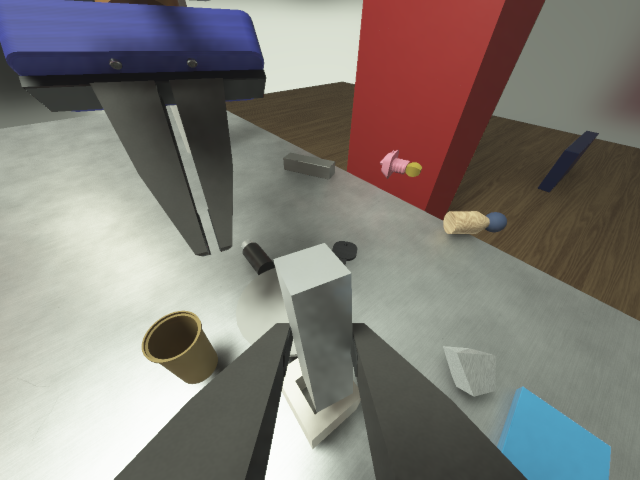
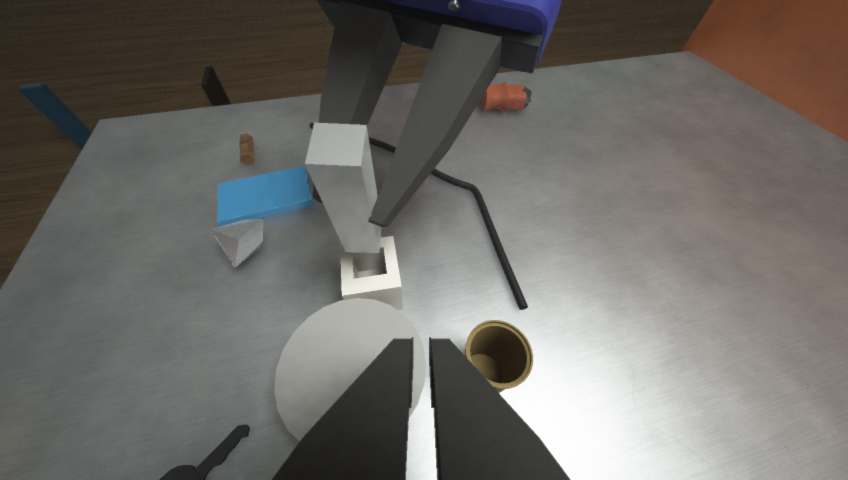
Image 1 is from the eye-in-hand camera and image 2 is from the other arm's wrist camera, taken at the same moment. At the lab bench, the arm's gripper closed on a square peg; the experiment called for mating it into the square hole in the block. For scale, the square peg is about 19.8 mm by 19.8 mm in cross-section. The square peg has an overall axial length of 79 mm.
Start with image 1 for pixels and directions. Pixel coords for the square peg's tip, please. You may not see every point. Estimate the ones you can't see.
(326, 383)

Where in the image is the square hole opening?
(319, 385)

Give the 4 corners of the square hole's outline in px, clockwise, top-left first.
(294, 380), (323, 359), (344, 390), (314, 414)

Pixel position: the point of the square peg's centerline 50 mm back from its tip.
(318, 321)

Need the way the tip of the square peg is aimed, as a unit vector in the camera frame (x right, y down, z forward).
[0.09, 0.82, 0.57]

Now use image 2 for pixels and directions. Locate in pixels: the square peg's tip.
(364, 237)

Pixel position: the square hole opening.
(369, 262)

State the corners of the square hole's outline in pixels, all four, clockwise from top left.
(351, 251), (383, 247), (387, 273), (353, 278)

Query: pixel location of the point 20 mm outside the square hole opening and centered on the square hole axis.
(365, 244)

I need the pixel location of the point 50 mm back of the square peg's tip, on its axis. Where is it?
(350, 189)

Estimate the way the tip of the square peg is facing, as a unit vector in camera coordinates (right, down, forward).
[-0.04, 0.42, 0.91]

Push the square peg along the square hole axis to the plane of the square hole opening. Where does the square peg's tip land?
(368, 254)

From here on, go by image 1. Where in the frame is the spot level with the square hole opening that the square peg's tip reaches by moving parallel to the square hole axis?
(325, 394)

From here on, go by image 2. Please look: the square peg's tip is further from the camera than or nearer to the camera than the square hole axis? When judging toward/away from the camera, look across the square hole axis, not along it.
further

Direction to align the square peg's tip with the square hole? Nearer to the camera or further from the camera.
nearer

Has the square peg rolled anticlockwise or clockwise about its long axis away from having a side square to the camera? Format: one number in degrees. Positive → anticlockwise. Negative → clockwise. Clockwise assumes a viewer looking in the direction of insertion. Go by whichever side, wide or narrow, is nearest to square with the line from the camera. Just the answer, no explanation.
-20.0

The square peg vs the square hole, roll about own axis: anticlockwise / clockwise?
clockwise

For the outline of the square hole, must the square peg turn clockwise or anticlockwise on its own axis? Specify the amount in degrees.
anticlockwise, 11.3°

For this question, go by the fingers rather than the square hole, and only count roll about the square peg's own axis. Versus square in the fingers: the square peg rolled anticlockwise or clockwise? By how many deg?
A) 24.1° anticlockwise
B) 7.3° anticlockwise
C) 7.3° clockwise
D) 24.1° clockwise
A

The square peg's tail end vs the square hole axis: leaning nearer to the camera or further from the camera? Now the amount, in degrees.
nearer, 10.7°

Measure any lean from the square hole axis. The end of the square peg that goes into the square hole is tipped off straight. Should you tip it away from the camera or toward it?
toward

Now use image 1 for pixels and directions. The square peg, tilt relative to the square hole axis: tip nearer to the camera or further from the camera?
nearer

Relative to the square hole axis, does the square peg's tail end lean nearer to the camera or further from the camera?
further

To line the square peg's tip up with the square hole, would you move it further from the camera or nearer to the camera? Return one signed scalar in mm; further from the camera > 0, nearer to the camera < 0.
4.4

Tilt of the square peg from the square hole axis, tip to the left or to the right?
right

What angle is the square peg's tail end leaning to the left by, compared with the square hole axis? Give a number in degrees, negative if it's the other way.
6.4
